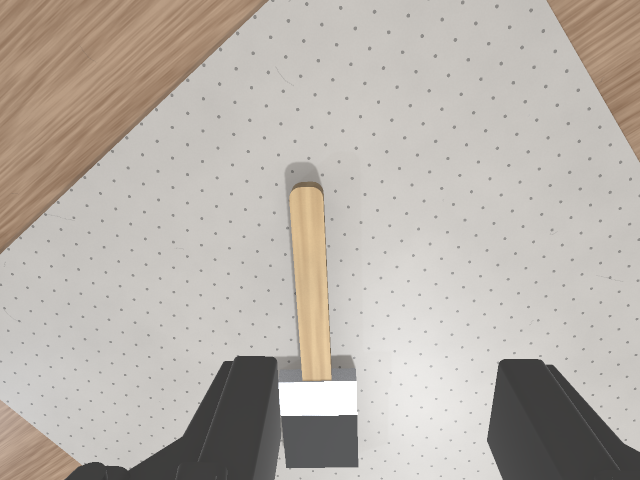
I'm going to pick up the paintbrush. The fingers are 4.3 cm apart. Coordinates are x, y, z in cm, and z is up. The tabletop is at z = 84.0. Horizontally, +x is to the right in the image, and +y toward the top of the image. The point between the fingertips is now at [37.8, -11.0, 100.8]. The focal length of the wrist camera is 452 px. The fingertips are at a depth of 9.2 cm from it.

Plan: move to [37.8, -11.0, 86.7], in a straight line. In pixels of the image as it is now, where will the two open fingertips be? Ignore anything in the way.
[312, 205] and [399, 205]

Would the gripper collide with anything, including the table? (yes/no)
no
